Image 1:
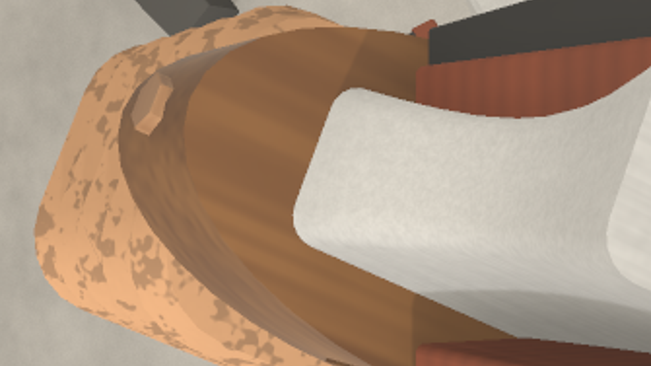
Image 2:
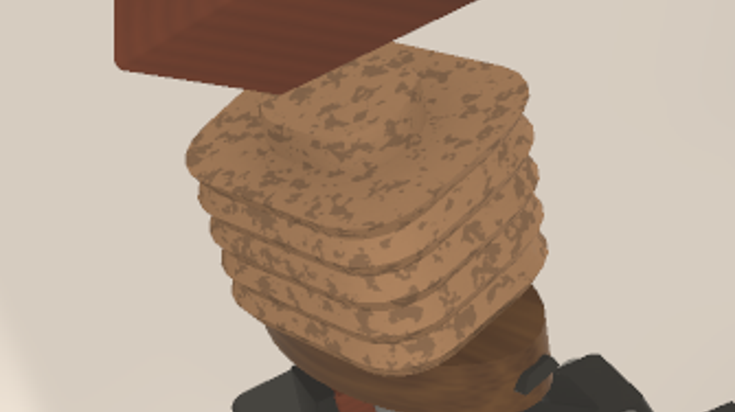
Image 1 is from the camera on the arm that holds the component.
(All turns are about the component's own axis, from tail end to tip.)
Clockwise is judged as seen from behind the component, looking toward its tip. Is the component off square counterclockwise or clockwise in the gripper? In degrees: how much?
Clockwise, 23°
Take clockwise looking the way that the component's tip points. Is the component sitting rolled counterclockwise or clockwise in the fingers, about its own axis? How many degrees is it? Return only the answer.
Clockwise, 23°
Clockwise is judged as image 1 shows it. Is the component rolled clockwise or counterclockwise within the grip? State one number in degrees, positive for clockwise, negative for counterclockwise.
23
